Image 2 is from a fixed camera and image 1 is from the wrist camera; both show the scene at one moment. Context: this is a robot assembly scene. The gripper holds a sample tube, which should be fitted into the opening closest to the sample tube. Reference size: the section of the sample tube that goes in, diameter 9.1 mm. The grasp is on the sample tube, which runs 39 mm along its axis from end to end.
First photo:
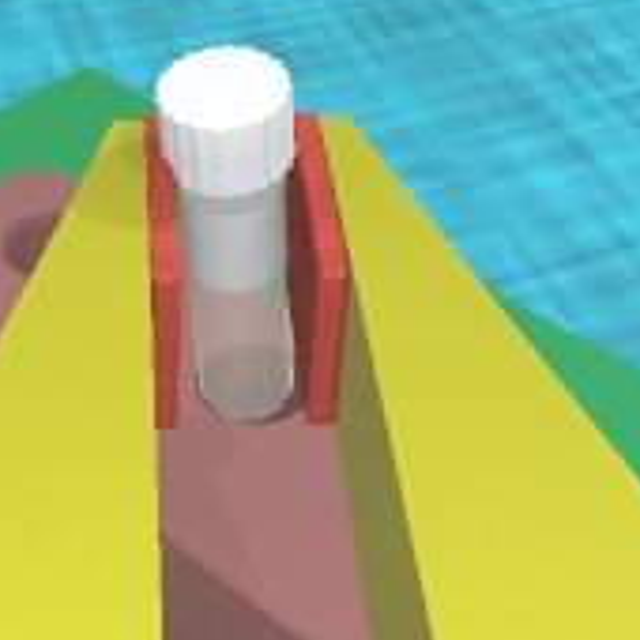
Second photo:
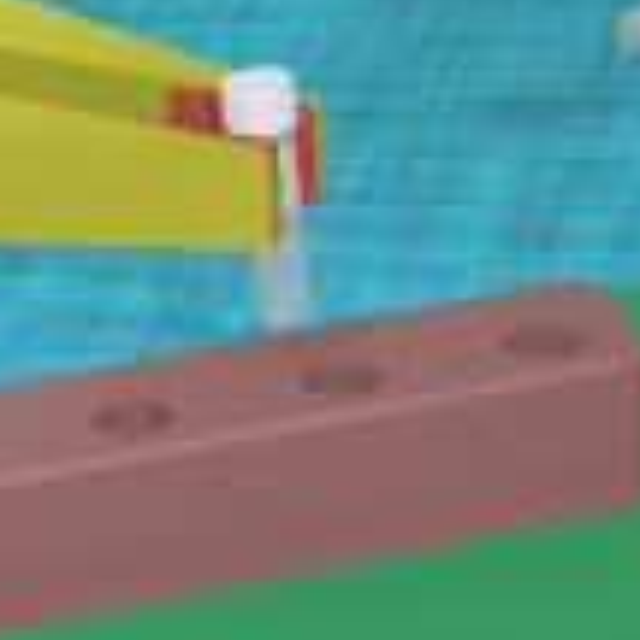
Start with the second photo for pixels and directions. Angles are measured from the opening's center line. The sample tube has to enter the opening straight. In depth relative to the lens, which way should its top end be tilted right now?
Toward the lens
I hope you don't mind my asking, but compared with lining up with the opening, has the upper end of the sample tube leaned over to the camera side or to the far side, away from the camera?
Far side
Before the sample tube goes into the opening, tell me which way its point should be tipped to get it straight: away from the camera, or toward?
Away
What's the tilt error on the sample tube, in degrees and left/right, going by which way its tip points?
3° right
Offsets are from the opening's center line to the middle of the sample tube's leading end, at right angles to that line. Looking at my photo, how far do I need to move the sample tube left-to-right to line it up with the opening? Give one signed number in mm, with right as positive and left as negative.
+8.1 mm
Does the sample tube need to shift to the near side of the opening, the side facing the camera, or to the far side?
near
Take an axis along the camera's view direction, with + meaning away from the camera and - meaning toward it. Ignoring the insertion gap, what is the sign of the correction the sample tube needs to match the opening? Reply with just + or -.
-
